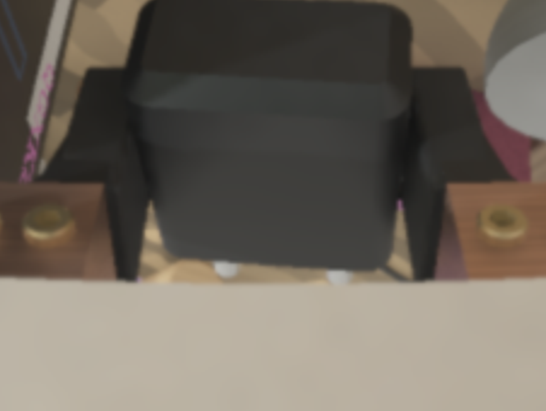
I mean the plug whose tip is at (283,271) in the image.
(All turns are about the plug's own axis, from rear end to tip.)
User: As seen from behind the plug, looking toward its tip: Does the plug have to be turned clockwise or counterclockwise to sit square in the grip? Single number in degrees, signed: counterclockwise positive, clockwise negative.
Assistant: 6.0

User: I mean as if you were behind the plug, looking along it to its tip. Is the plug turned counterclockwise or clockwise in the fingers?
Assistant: Clockwise
